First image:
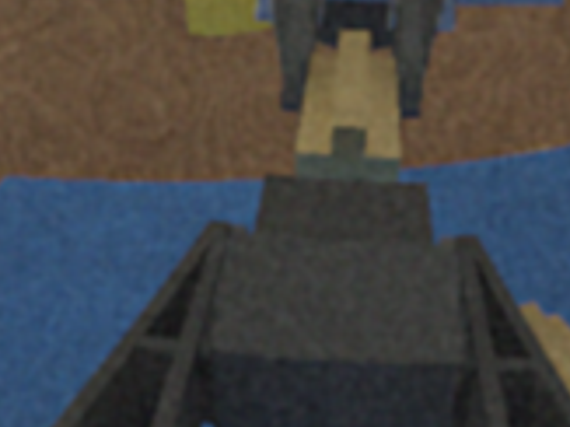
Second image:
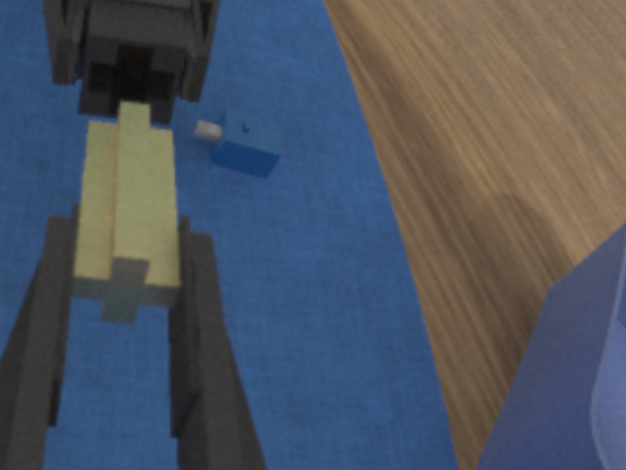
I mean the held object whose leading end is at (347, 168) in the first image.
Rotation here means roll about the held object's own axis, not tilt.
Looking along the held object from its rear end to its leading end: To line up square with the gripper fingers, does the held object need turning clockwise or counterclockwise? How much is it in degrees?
0°
